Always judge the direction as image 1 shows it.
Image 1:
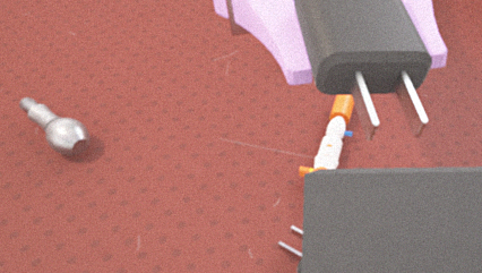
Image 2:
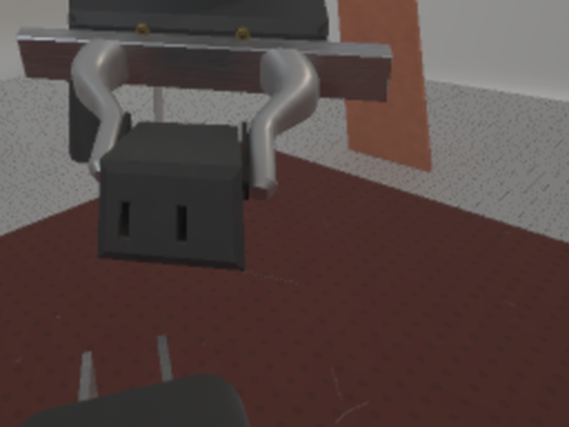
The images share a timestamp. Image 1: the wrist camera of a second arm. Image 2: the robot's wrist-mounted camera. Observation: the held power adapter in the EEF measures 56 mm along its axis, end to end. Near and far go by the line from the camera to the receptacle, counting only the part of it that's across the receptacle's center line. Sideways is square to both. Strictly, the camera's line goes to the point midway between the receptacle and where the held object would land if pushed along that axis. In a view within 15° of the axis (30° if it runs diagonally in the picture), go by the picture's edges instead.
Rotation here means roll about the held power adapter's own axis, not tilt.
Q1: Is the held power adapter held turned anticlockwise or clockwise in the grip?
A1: Clockwise
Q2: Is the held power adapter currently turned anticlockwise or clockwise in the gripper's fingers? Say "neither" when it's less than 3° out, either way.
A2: Clockwise
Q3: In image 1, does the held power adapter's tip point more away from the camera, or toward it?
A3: Toward
